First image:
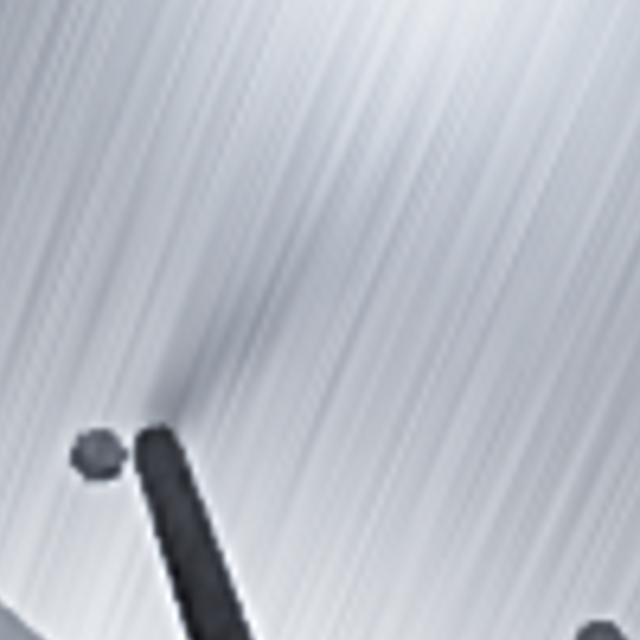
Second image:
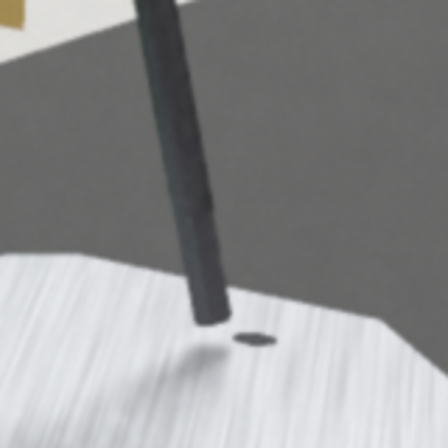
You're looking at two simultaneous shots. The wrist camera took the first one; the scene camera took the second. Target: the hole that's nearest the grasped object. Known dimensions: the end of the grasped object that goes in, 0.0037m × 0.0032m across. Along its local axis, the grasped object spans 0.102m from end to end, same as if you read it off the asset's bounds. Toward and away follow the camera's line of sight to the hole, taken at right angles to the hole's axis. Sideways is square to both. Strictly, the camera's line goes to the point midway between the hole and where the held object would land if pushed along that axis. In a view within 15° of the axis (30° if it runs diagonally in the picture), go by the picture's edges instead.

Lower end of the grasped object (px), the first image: (155, 446)
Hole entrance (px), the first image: (98, 456)
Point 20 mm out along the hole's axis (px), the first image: (51, 534)
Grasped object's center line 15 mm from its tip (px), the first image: (182, 525)
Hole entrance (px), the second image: (254, 339)
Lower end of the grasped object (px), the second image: (213, 321)
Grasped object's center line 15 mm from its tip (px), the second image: (183, 155)
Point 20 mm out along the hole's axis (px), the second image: (273, 118)
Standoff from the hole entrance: 2 mm
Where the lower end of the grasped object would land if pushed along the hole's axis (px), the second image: (212, 344)
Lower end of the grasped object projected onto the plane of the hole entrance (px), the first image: (159, 439)

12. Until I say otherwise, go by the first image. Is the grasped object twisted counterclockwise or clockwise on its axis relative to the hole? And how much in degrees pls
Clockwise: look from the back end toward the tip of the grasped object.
Can't tell exactly from this view: somewhere between 6° clockwise and 24° counterclockwise. I'd look again from closer, or from another side.

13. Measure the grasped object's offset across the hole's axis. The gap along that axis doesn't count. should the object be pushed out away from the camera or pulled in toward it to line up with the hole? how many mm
pushed out away from the camera, 3 mm

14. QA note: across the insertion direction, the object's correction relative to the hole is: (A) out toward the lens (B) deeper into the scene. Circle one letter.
B

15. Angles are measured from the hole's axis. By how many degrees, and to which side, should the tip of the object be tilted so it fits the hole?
15° to the right

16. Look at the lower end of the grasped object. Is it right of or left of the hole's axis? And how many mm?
3 mm right

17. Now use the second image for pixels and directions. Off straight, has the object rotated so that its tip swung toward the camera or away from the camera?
Toward the camera

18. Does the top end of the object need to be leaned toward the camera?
Yes
